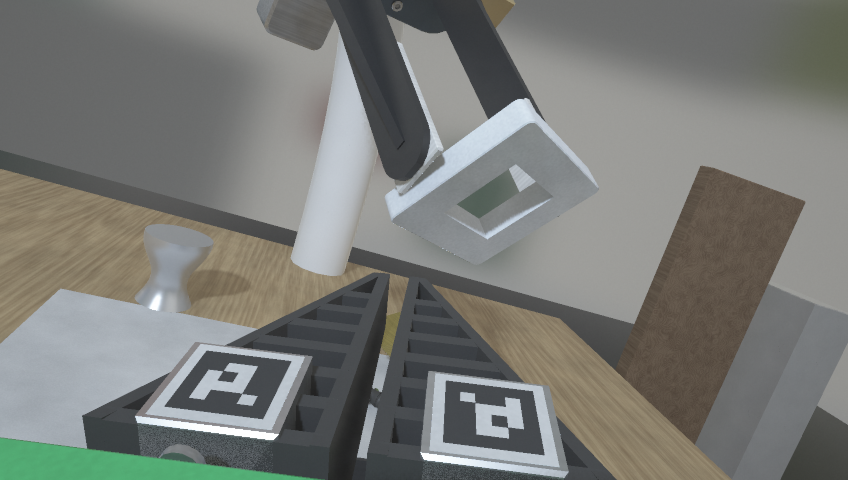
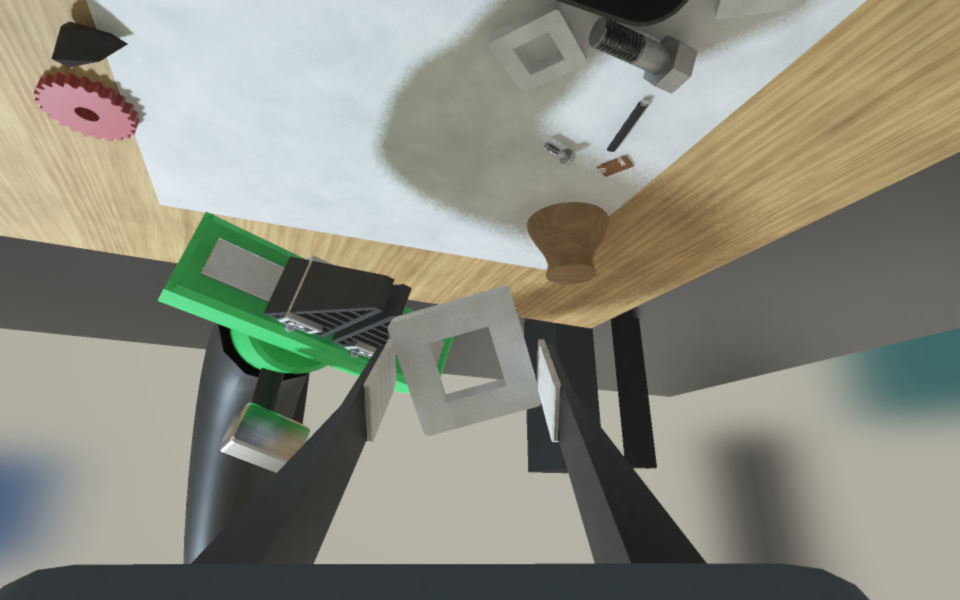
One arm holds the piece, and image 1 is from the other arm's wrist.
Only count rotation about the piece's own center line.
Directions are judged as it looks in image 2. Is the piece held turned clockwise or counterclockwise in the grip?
Counterclockwise
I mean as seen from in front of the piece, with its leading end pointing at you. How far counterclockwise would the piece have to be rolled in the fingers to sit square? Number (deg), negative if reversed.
17
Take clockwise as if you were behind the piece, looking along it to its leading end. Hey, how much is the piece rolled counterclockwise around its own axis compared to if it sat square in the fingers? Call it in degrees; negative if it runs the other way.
17
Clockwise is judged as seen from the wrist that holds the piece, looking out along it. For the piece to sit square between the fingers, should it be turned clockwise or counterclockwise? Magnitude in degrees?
17° clockwise
